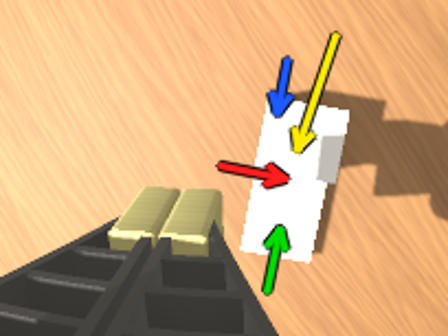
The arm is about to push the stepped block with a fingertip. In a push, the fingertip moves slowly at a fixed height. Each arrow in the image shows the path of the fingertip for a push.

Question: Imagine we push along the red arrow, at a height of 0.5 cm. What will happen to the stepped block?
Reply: It slides, and turns counterclockwise by about 25° (seen from above).
